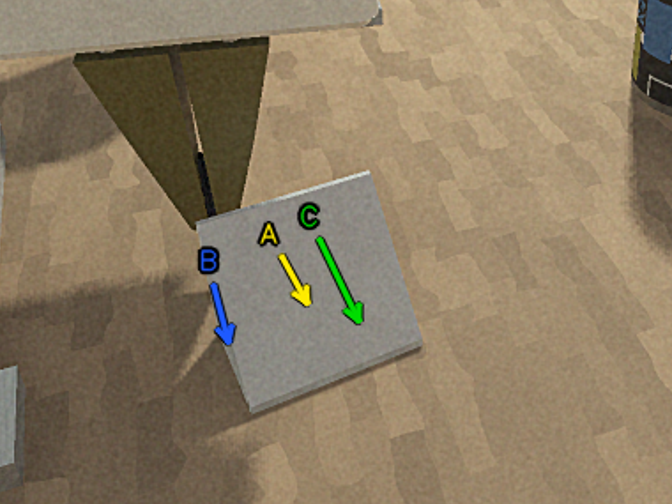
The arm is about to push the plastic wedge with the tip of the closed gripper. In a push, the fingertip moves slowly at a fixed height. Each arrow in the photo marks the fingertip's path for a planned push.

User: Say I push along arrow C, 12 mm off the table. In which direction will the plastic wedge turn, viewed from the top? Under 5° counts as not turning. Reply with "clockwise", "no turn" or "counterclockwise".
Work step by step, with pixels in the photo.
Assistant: The push goes from [319, 239] to [358, 320].
In the photo, it goes mostly down.
The center of mass is at [309, 291]. Projected to the push's height, it's at [310, 302].
The push's line passes right of the center of mass.
Pushing down, right of the center of mass, turns it clockwise.
Answer: clockwise
